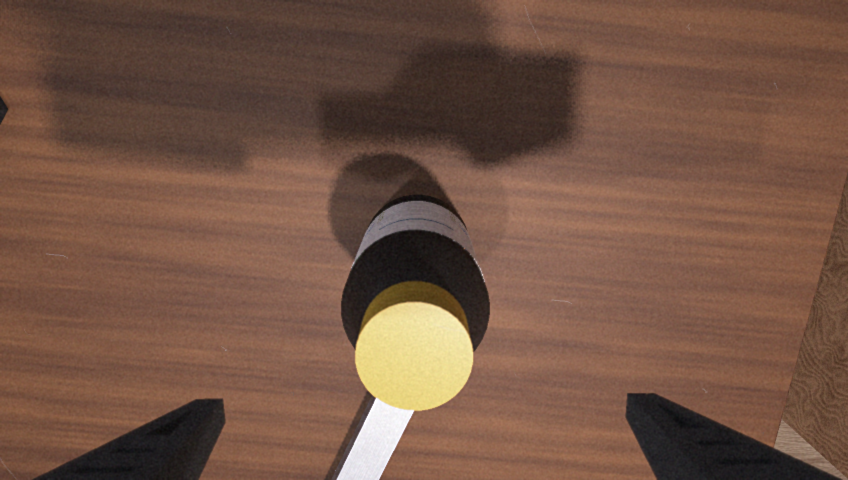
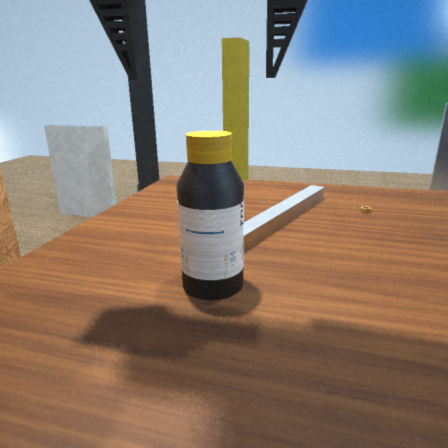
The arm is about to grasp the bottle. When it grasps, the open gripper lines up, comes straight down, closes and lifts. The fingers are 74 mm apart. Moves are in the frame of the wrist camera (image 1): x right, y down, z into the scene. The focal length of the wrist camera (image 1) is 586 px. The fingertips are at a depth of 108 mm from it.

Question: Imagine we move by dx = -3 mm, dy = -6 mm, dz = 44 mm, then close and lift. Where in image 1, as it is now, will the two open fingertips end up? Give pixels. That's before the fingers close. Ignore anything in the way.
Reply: [269, 337] and [555, 334]

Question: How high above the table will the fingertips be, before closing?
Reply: 92 mm

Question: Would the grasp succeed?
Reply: Yes.
